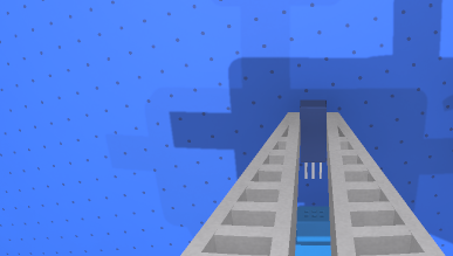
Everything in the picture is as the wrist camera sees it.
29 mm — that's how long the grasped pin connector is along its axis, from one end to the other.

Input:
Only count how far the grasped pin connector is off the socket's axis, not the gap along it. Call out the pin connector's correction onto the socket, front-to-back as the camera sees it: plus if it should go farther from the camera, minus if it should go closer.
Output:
-11.2 mm
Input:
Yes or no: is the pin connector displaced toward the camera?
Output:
No
